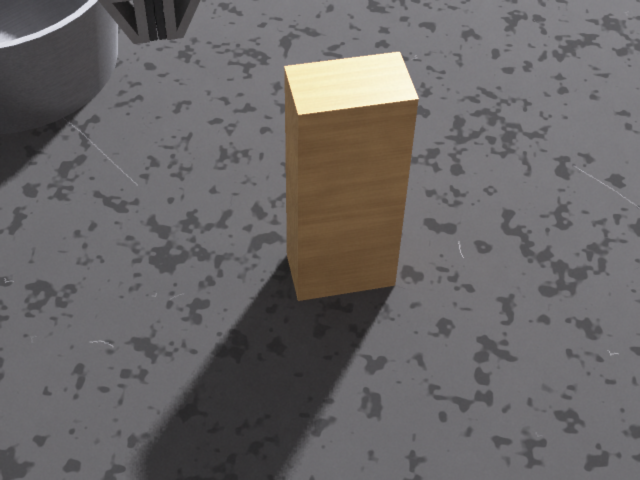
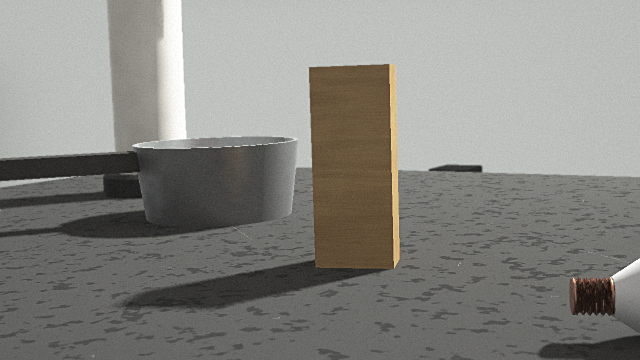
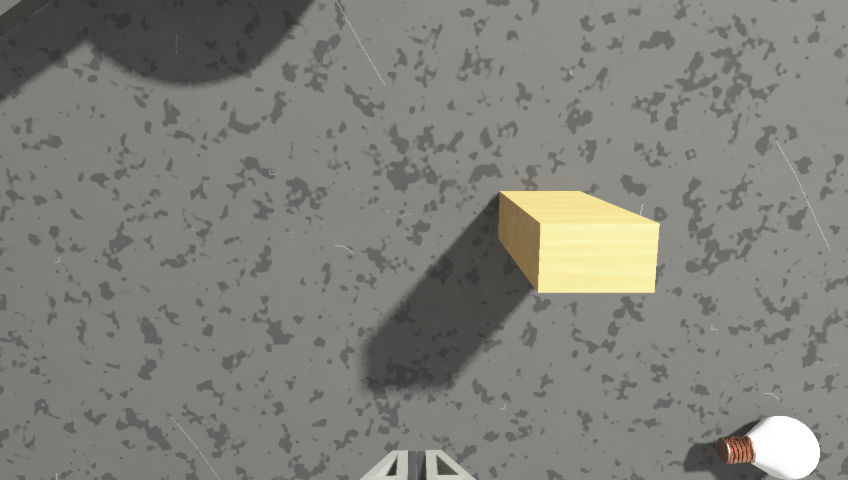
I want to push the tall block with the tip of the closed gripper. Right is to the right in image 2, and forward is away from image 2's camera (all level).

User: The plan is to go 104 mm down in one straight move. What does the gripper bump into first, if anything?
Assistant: Nothing
